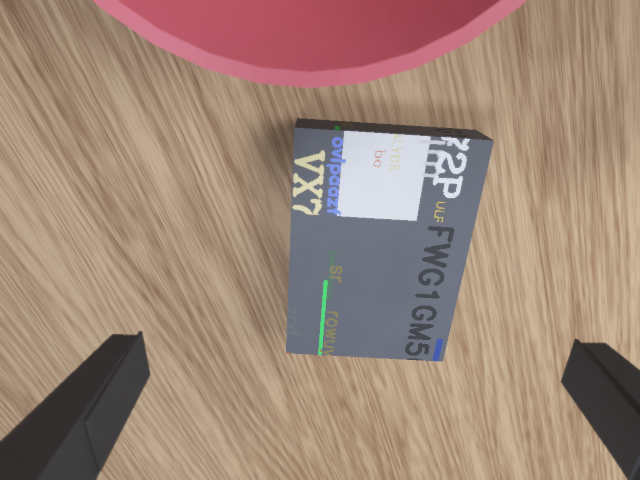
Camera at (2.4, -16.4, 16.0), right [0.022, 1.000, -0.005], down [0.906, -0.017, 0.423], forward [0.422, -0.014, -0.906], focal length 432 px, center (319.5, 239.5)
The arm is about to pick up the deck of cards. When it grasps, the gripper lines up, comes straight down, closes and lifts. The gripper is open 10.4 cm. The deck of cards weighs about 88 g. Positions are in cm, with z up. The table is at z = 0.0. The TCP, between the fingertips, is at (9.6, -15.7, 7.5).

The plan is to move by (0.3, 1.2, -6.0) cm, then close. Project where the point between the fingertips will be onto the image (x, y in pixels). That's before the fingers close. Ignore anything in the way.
(376, 255)

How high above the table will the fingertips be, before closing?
1.5 cm

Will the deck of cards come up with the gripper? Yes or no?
Yes
